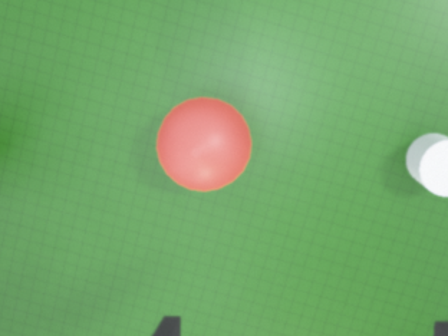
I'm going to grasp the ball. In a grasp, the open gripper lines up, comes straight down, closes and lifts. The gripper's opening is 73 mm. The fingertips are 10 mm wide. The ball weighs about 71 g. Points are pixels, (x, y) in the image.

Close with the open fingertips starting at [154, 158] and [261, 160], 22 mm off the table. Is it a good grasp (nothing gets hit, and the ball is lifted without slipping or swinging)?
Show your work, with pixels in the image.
Way in: clear.
The fingers overlap it by 38 mm from their tips.
Width at the pads: 59 mm
Once gripped, the pads press on it about 10° from head-on.
Weight: about 71 g
Center of mass: [204, 143], 12 mm horizontally from the middle of where it's gripped
The pads can hold that.
Answer: Yes
